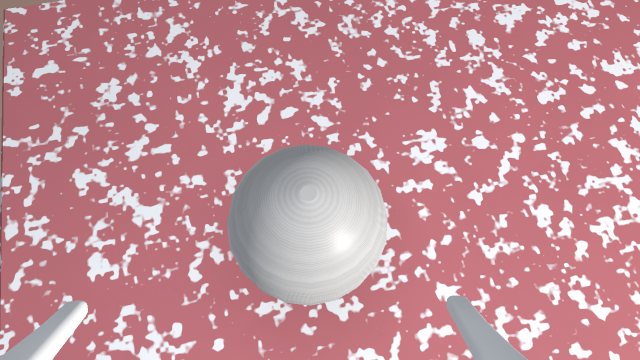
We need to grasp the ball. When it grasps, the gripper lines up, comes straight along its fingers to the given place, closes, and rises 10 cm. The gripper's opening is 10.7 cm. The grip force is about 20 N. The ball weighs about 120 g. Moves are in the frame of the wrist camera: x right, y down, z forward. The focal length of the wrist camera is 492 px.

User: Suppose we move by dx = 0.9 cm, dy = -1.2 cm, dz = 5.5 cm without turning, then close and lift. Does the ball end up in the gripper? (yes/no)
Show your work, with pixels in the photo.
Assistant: Open fingertips: (173, 243) and (434, 241)
Their height above the table: 5.6 cm
Way in: clear.
The fingers overlap it by 1.1 cm from their tips.
They meet a corner or a slope.
That's too steep for friction to hold.
Answer: no

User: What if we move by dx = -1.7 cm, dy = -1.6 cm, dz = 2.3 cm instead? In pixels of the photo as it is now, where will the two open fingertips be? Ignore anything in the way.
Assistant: (68, 244) and (380, 241)

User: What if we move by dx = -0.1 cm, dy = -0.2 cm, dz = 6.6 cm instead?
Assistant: (159, 264) and (406, 261)

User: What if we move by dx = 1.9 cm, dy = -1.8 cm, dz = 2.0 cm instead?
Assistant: (170, 240) and (485, 237)

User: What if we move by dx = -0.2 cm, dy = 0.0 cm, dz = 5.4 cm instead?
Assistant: (145, 273) and (408, 270)

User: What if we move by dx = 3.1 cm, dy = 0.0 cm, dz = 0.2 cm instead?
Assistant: (193, 306) and (546, 301)
